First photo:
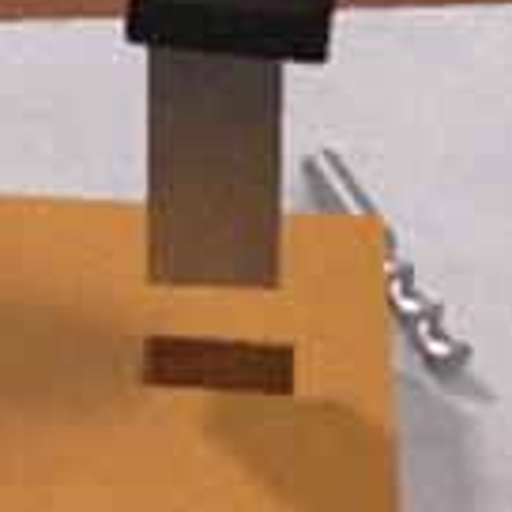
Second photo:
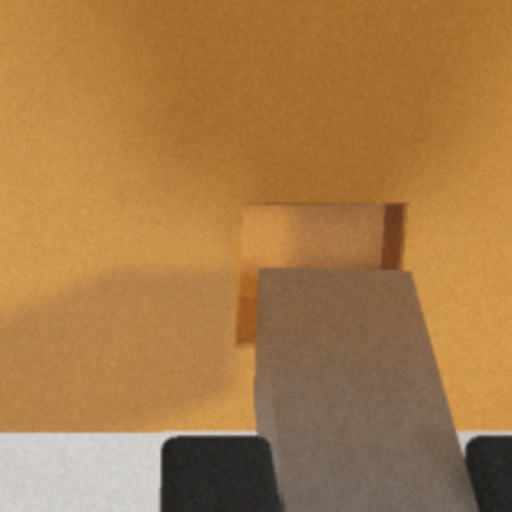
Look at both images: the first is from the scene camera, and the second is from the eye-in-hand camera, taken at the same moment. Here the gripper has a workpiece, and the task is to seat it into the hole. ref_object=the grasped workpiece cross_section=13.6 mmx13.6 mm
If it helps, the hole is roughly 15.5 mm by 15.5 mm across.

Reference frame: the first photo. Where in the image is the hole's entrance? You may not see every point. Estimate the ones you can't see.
(219, 363)

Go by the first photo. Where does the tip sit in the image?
(214, 264)

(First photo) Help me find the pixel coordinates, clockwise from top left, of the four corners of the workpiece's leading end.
(157, 240), (276, 244), (274, 289), (151, 284)

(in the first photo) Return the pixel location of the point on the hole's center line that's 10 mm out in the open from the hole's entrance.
(223, 276)

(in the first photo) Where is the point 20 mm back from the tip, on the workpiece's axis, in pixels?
(216, 87)

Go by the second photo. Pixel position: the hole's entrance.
(319, 276)

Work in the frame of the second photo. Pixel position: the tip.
(330, 332)

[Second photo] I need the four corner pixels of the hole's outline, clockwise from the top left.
(242, 206), (404, 205), (394, 344), (237, 345)

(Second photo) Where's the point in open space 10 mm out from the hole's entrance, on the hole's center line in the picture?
(334, 332)

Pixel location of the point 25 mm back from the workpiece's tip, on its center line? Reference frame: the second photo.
(360, 500)

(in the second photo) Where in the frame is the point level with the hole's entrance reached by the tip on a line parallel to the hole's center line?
(313, 268)

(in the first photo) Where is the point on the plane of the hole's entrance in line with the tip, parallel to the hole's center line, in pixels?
(210, 365)

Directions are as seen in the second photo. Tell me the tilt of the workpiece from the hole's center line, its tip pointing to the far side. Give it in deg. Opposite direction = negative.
2

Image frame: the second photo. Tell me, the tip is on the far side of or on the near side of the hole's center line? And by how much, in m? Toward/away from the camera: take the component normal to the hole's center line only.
near side, 0.0011 m

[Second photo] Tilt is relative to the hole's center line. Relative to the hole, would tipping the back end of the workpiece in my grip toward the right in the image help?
Yes

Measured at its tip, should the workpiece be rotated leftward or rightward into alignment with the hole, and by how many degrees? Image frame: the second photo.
Leftward, 2°

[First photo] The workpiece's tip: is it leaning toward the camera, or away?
away

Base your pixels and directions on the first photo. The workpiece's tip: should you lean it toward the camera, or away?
toward
